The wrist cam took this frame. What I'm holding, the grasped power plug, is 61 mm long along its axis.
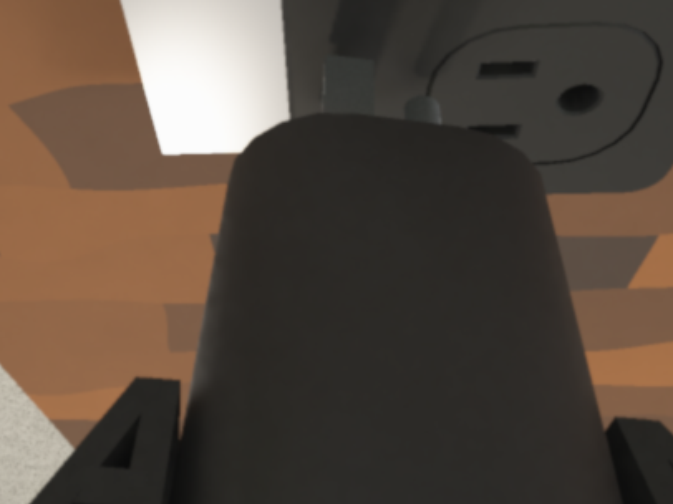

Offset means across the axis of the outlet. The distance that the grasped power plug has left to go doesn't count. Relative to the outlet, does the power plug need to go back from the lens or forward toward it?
Back from the lens, 9.2 mm.
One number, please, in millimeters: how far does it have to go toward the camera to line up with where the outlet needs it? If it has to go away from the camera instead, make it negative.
-9.2 mm
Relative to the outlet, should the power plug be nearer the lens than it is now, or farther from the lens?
Farther
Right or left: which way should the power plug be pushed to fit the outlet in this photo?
It should be pushed to the right.
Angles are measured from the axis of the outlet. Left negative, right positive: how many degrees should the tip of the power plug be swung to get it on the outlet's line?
-2°
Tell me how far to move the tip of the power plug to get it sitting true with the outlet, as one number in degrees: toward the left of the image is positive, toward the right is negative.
2°
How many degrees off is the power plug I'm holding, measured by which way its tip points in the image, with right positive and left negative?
2°
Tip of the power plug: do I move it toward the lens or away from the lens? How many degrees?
Toward the lens, 7°
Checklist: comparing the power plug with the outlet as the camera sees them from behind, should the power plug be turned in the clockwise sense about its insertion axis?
No
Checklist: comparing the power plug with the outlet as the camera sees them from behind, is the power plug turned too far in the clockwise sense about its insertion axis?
Yes
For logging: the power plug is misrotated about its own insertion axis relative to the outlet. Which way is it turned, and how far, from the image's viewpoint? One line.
clockwise 8 degrees
